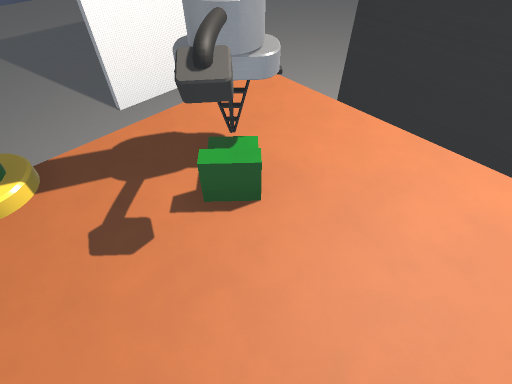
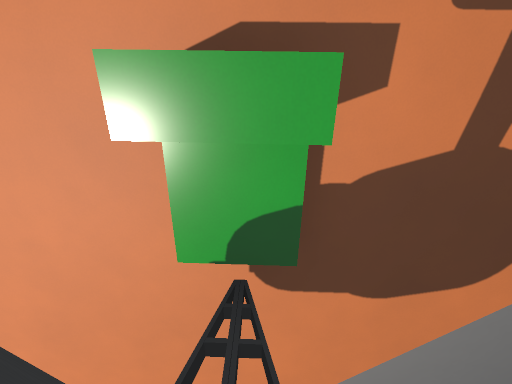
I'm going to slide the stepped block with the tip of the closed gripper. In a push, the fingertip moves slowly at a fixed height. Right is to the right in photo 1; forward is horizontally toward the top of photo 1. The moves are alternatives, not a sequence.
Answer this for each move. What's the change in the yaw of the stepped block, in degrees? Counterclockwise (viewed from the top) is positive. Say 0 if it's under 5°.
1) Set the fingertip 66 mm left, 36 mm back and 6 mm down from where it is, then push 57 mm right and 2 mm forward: -20
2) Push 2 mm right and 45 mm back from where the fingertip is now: 0
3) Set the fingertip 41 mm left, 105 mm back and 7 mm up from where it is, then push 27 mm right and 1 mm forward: 17
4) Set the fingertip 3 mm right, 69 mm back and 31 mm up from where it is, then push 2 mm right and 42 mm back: 0
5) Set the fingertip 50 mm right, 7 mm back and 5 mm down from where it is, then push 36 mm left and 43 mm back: 23
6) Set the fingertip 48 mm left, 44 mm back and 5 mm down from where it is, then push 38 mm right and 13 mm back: -10
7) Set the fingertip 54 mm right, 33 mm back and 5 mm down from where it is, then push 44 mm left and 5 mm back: 23
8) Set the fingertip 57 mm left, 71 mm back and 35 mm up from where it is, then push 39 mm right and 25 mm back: 12
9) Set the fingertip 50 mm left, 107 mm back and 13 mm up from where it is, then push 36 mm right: 16
